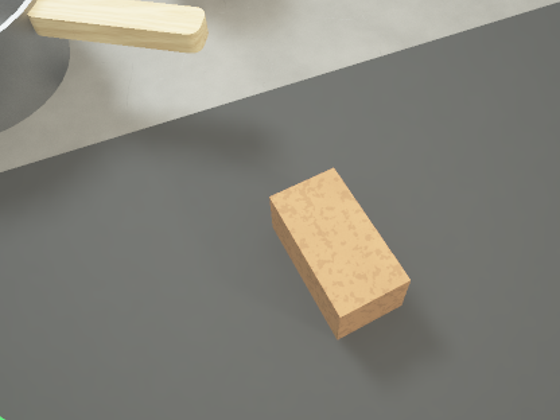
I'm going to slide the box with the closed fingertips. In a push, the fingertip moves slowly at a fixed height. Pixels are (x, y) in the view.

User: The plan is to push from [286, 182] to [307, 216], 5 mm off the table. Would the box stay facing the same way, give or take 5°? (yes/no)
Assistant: yes
